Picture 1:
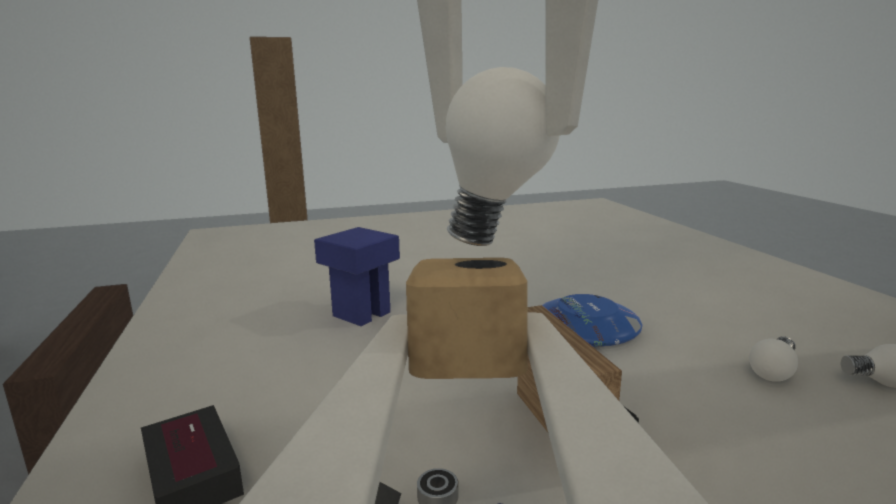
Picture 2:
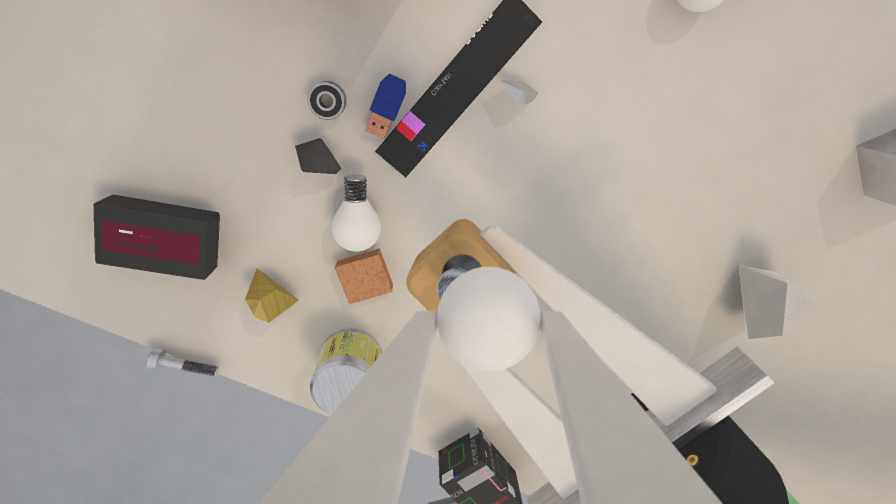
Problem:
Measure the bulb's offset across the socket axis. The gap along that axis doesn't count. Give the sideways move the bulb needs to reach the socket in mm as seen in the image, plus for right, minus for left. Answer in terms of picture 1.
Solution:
+3.0 mm
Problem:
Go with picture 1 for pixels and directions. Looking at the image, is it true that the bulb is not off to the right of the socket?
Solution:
Yes
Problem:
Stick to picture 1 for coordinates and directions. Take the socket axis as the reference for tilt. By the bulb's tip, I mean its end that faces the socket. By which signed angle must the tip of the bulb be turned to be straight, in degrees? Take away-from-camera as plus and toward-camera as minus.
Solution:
-14°
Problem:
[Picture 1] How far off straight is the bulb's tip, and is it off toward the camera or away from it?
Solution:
14°, away from the camera
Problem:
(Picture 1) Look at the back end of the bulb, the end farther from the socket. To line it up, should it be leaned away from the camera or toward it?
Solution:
Away
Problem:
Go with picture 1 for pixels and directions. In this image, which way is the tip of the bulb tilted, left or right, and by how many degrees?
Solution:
Left, 17 degrees
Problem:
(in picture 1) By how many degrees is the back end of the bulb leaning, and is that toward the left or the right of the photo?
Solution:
17°, toward the right.
